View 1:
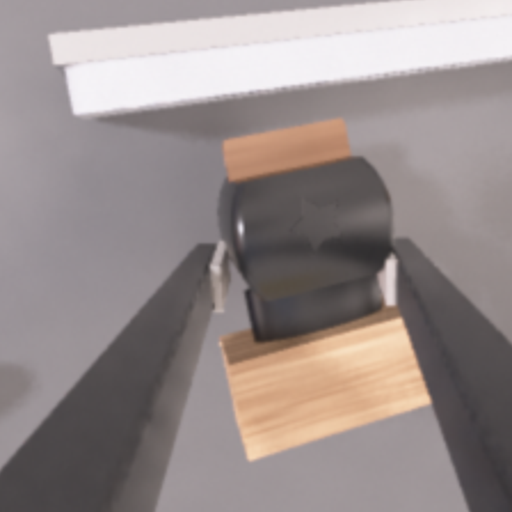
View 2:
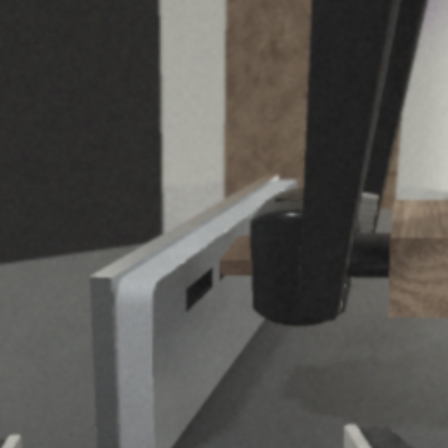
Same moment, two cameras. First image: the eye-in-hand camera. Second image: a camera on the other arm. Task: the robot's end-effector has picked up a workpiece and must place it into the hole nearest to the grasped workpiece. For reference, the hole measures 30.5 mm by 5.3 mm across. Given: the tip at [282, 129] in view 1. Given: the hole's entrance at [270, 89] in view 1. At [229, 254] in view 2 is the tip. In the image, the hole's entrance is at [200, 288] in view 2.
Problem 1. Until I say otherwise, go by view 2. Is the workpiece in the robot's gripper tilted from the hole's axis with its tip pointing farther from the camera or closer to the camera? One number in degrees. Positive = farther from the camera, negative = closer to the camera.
-1
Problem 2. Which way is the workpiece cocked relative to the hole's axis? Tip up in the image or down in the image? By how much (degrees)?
Down, 3 degrees
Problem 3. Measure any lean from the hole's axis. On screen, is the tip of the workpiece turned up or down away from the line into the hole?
down
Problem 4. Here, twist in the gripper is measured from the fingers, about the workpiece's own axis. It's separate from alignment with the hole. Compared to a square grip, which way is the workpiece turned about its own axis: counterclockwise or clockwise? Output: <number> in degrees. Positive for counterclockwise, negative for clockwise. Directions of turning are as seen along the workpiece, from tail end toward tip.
-13
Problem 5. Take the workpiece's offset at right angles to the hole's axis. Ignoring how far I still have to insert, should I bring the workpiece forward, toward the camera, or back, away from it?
I should bring it back.
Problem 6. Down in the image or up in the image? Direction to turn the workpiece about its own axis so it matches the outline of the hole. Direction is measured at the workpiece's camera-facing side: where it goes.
Up
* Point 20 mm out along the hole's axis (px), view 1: [281, 166]
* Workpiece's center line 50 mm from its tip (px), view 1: [321, 328]
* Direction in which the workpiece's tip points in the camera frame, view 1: [-0.18, -0.98, -0.11]
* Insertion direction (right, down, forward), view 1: [-0.14, -0.98, -0.14]
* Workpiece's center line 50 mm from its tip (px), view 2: [396, 254]
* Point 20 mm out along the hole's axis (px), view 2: [261, 292]
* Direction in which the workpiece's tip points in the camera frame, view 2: [-0.97, -0.03, 0.24]
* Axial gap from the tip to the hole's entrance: 10 mm
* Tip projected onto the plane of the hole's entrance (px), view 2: [198, 252]
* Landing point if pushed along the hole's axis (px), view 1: [276, 87]
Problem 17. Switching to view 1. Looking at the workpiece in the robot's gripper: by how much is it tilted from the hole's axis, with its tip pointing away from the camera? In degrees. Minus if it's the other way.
2
